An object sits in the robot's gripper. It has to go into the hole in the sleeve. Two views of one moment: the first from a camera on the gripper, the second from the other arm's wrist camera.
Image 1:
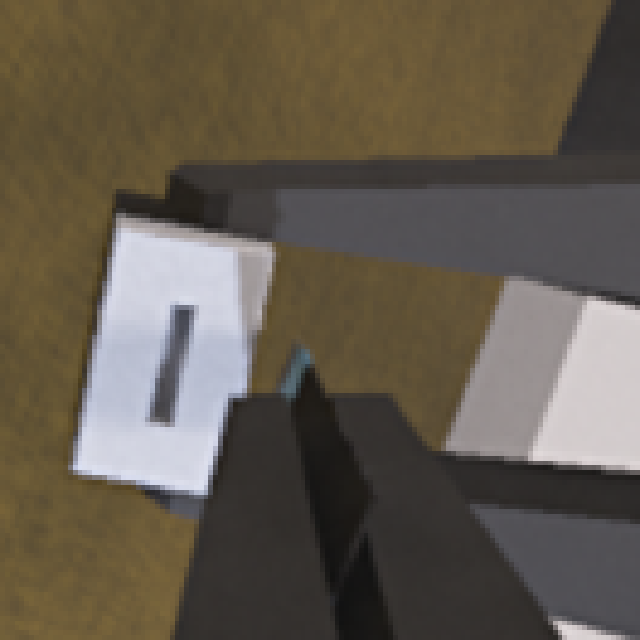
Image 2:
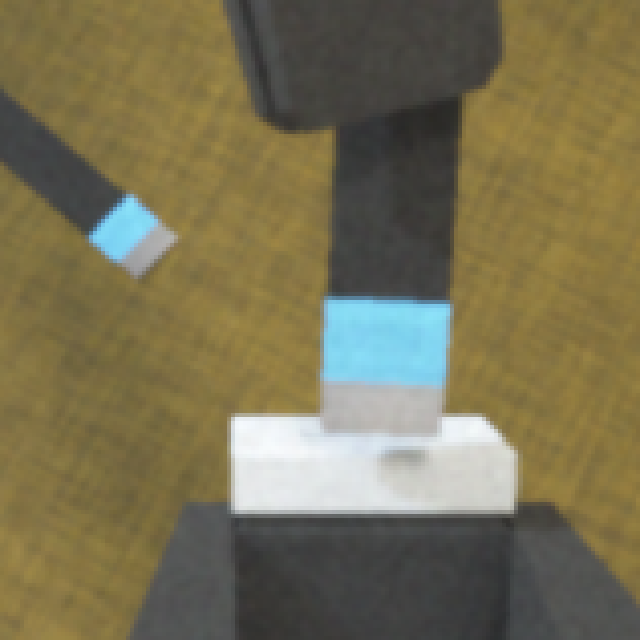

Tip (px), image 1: (279, 387)
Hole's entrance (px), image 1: (171, 363)
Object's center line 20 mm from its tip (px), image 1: (301, 446)
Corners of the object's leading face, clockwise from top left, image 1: (295, 337), (301, 339), (263, 437), (257, 434)
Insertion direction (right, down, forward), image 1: [-0.01, -0.23, 0.97]
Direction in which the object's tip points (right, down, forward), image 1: [0.00, -0.20, 0.98]
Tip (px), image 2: (379, 435)
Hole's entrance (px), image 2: (366, 431)
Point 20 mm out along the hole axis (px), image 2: (372, 182)
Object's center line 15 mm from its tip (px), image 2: (391, 232)
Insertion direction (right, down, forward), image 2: [0.00, 0.97, 0.23]
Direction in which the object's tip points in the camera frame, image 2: [-0.03, 0.98, 0.20]
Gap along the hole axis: 1.7 mm
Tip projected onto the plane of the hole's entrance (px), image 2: (379, 456)
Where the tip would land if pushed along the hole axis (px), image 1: (277, 382)
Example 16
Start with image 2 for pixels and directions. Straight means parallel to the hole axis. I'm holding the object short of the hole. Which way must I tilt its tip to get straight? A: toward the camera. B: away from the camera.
B
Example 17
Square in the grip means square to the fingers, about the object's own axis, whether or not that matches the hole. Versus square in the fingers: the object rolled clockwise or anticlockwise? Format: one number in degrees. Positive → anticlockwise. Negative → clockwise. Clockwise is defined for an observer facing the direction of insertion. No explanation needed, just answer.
-21
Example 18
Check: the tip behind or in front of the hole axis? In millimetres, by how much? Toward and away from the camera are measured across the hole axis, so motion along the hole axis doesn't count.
9.2 mm in front
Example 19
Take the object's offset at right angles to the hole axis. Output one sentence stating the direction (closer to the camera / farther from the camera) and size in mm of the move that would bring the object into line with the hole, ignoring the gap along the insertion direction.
Move it 9.2 mm farther from the camera.
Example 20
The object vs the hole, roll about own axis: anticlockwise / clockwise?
Clockwise
